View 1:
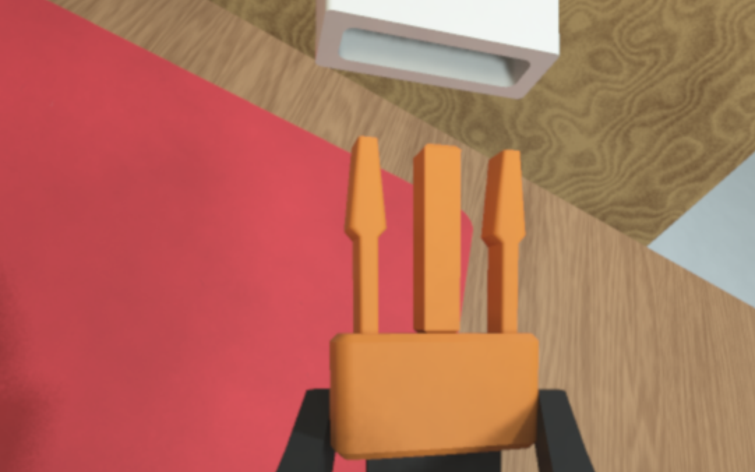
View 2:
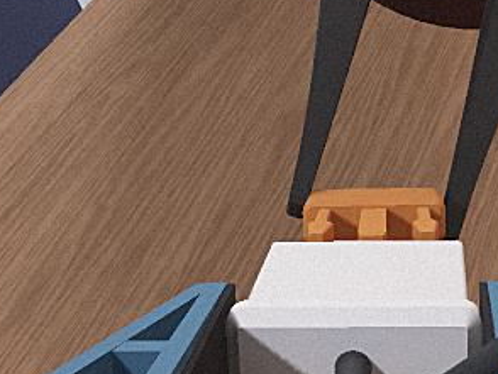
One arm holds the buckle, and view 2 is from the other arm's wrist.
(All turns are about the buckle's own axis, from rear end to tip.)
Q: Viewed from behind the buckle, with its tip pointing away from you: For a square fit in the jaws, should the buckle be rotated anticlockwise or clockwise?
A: anticlockwise
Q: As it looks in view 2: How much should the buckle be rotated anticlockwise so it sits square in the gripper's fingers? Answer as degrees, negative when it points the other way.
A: -17.2
